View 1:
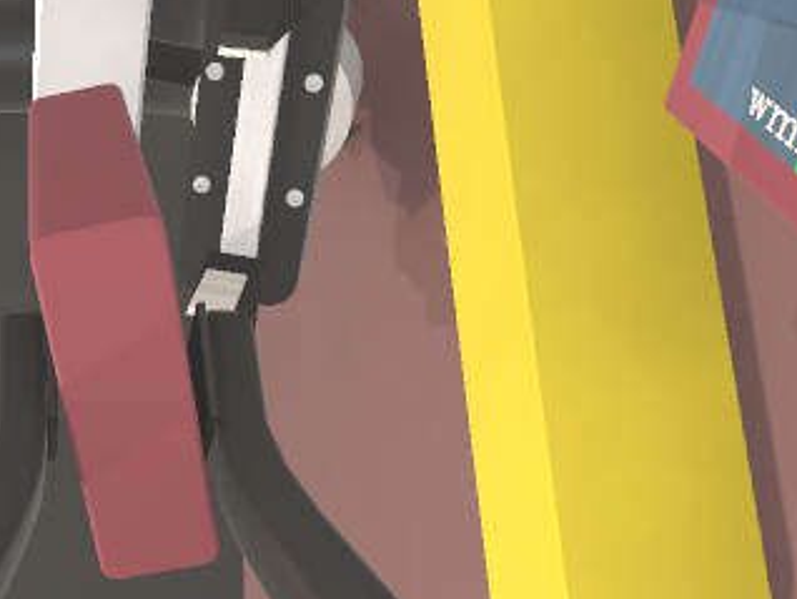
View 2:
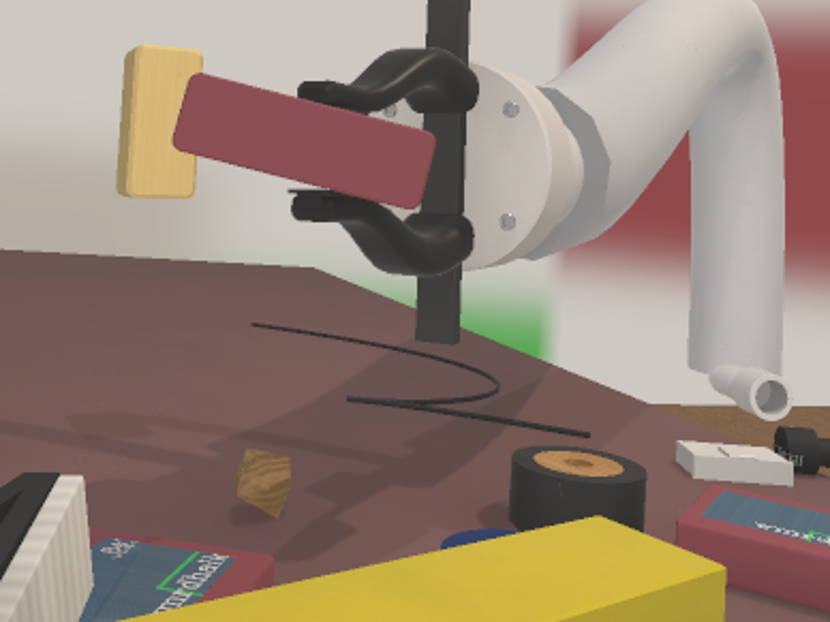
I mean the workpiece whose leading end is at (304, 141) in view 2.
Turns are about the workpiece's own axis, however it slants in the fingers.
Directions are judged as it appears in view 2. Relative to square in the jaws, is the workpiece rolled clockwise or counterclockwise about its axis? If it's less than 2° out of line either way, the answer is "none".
clockwise
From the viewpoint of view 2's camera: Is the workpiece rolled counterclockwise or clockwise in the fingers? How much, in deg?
clockwise, 12°
